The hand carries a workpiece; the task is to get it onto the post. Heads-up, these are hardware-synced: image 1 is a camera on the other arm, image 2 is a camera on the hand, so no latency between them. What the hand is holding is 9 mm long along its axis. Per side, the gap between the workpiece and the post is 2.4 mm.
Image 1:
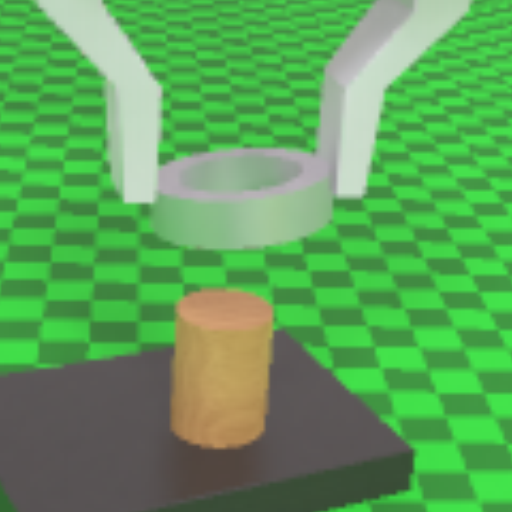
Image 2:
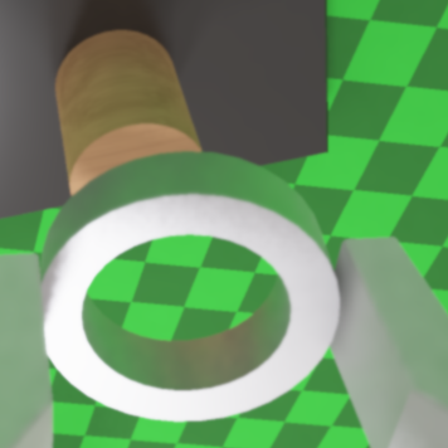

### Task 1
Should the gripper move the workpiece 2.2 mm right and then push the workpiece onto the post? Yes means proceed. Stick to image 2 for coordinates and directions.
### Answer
No. That move goes the wrong way. Tilt the workpiece's tail end 5° right and 7° to the far side, pivoting on its leading end. Shift the workpiece 2.2 mm left. Then slide it straight on.
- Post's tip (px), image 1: (225, 309)
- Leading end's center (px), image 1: (243, 220)
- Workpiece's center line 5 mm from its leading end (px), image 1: (241, 194)
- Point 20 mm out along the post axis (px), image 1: (232, 209)
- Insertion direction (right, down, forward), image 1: [-0.11, 0.93, 0.36]
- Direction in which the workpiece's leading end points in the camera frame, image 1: [0.04, 0.95, 0.32]
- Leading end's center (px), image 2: (178, 268)
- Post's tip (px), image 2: (137, 180)
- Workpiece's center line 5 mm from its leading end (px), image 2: (181, 295)
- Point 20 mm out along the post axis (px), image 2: (162, 284)
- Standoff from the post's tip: 17.6 mm
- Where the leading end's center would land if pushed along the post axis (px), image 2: (154, 178)
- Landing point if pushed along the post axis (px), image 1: (237, 308)
